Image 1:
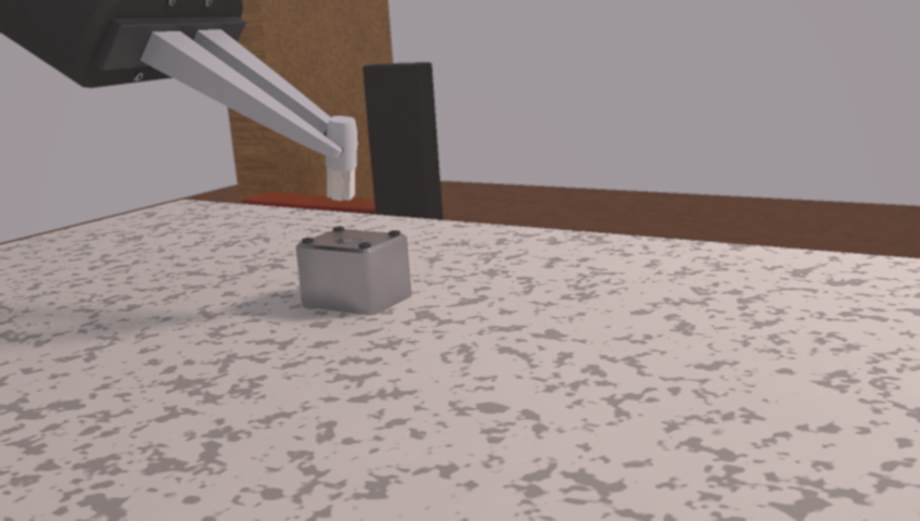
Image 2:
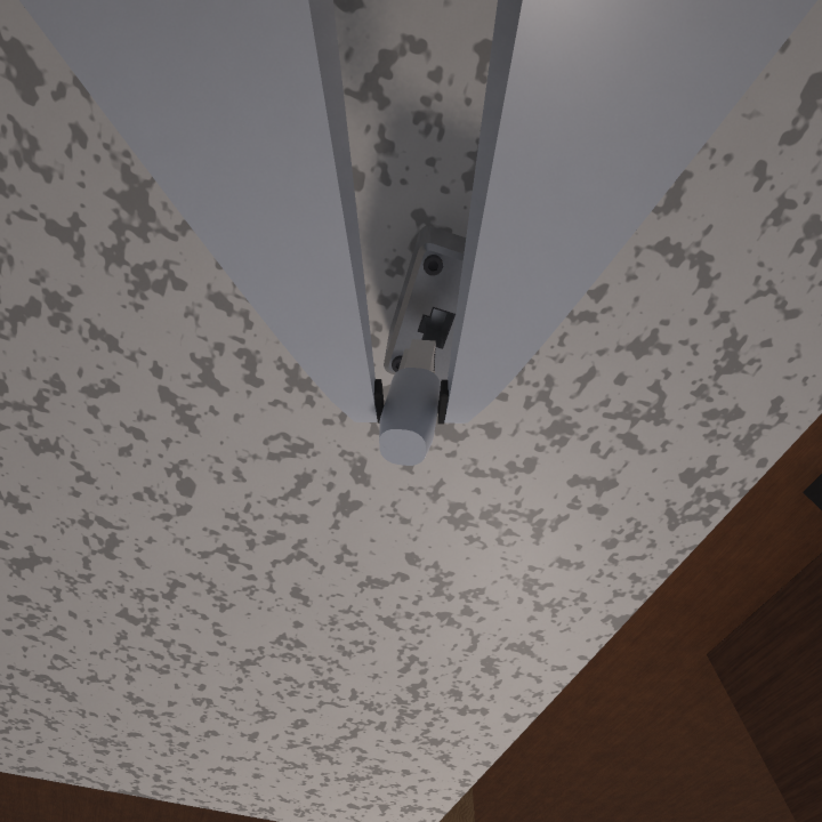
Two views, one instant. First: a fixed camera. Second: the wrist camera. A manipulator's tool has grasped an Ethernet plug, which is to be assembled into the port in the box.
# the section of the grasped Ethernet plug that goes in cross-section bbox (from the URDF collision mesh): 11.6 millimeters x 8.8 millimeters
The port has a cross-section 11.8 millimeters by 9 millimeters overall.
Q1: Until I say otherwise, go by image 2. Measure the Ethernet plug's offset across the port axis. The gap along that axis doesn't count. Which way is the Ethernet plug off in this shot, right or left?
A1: It's off to the left.
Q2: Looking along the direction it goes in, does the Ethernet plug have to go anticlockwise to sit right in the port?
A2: No
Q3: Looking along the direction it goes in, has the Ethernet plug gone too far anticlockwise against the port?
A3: Yes
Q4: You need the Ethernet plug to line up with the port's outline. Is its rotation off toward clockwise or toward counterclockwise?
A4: It's off toward counterclockwise.
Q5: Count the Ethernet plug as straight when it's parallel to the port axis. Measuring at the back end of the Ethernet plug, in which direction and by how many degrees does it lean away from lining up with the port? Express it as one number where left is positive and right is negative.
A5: +8°
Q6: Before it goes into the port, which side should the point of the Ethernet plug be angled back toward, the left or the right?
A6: It should be angled back toward the left.
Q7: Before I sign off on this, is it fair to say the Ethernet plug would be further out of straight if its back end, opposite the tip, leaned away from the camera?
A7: Yes
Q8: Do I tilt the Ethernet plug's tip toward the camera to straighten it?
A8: No.
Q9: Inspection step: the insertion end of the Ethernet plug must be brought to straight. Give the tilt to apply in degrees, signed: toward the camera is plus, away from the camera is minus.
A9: -9°
